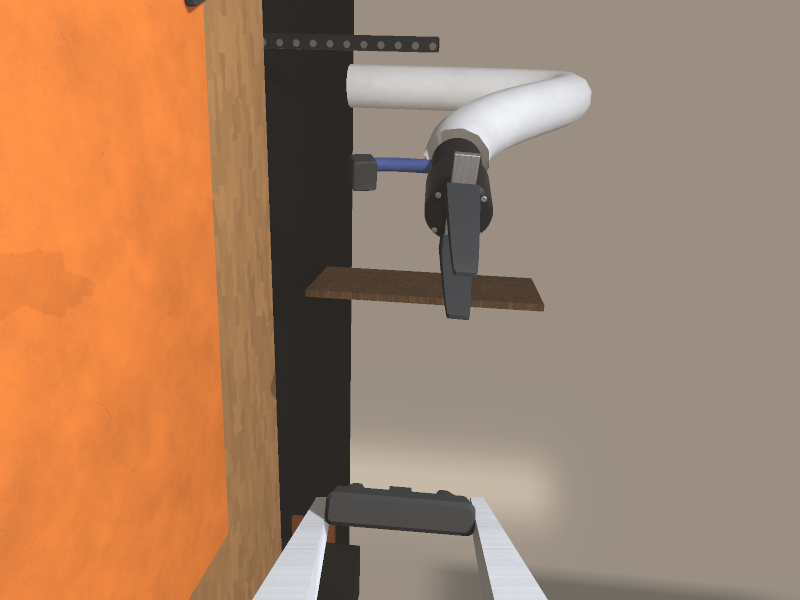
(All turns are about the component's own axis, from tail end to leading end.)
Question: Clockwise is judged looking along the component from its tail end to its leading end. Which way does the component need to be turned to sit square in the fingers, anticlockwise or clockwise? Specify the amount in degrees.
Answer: 5° anticlockwise
